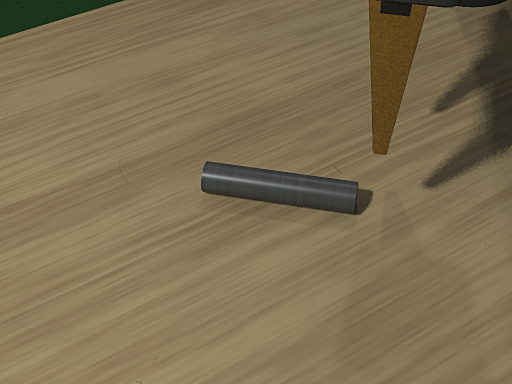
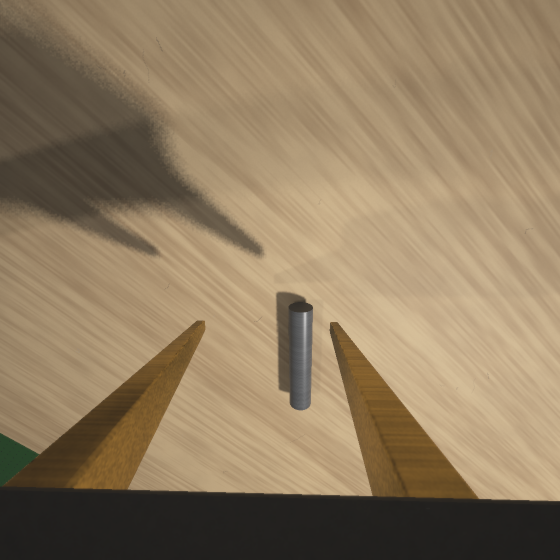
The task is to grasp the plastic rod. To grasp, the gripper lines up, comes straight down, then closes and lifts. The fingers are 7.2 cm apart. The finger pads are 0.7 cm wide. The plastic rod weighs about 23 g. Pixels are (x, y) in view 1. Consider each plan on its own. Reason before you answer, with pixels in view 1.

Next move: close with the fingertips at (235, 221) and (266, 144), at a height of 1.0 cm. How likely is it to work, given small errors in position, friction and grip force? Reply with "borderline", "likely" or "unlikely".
Way in: clear.
The fingers overlap it by 0.9 cm from their tips.
Width at the pads: 1.8 cm
Once gripped, the pads press on it about 5° from head-on.
Weight: about 23 g
Center of mass: (279, 186), 1.7 cm horizontally from the middle of where it's gripped
The pads can hold that.
Answer: likely

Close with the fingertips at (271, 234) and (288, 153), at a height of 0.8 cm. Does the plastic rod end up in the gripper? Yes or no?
Way in: clear.
The fingers overlap it by 1.1 cm from their tips.
Width at the pads: 1.8 cm
Once gripped, the pads press on it head-on.
Weight: about 23 g
Center of mass: (279, 186), 0.1 cm horizontally from the middle of where it's gripped
The pads can hold that.
Answer: Yes

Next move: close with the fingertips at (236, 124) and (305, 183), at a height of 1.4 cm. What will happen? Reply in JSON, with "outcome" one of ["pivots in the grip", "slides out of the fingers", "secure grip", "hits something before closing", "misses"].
Way in: a finger hits the plastic rod at (311, 179).
Answer: {"outcome": "hits something before closing"}

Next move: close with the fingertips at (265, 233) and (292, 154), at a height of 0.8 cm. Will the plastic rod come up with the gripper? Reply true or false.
Way in: clear.
The fingers overlap it by 1.1 cm from their tips.
Width at the pads: 1.8 cm
Once gripped, the pads press on it head-on.
Weight: about 23 g
Center of mass: (279, 186), 0.1 cm horizontally from the middle of where it's gripped
The pads can hold that.
Answer: true

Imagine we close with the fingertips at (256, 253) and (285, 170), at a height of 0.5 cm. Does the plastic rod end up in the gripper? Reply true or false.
Way in: clear.
The fingers overlap it by 1.4 cm from their tips.
Width at the pads: 1.8 cm
Once gripped, the pads press on it head-on.
Weight: about 23 g
Center of mass: (279, 186), 0.1 cm horizontally from the middle of where it's gripped
The pads can hold that.
Answer: true
